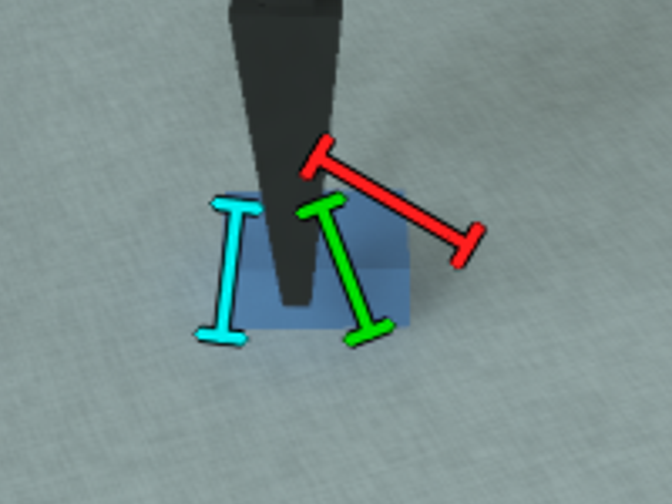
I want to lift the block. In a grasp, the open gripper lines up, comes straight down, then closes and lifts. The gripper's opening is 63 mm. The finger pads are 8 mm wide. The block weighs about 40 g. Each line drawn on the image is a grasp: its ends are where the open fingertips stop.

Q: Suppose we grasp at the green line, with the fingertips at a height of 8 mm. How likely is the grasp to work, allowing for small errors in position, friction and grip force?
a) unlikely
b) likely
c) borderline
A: b
